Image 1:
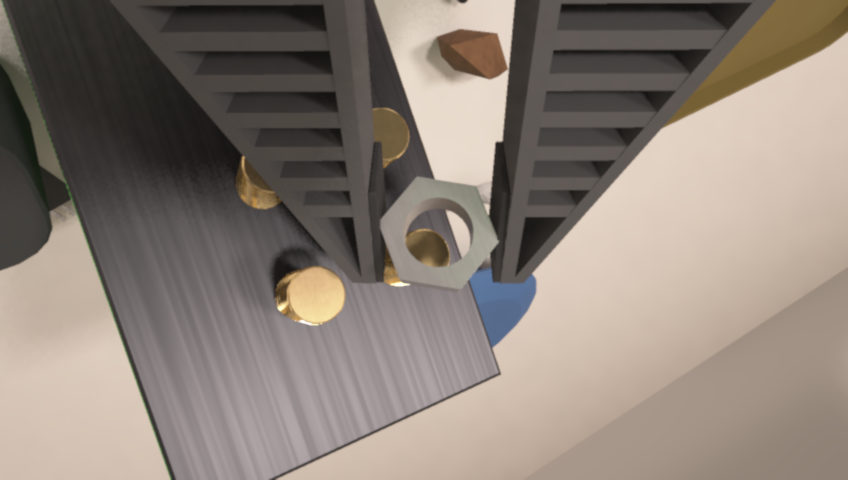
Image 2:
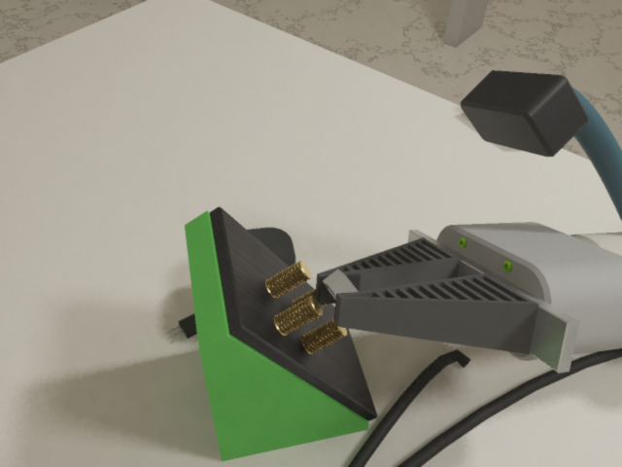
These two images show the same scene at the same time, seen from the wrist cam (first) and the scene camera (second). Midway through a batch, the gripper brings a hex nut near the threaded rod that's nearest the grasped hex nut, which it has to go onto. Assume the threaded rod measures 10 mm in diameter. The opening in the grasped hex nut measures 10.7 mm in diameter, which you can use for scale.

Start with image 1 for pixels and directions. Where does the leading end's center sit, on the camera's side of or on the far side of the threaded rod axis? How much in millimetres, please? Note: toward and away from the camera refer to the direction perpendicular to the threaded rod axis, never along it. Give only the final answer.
0.4 mm to the camera's side
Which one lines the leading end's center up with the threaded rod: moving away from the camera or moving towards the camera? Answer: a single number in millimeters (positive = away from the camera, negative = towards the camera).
0.4
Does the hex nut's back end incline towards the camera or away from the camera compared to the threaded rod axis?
towards
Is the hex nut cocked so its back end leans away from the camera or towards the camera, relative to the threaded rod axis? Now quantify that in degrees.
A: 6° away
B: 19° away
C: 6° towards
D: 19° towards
D
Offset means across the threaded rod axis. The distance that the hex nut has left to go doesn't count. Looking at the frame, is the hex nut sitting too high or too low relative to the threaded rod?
Too high
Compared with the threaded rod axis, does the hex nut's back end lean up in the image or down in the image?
up
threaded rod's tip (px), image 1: x=425, y=255
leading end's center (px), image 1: x=437, y=240
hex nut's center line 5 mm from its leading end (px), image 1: x=438, y=235
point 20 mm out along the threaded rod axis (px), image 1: x=472, y=246
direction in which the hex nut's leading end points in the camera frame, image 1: [0.01, 0.15, 0.99]
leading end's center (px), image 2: x=335, y=298
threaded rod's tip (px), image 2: x=316, y=305
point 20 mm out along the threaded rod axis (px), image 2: x=357, y=282
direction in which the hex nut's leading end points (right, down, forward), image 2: [-0.79, 0.60, -0.10]
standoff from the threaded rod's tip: 8.2 mm
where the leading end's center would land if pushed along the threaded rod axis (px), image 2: x=319, y=307
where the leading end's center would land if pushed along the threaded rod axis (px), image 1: x=421, y=244
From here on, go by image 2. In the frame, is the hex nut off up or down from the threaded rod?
down
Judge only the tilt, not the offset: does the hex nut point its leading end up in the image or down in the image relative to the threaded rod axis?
down
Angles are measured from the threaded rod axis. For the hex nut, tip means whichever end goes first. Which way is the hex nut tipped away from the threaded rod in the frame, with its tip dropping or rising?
dropping
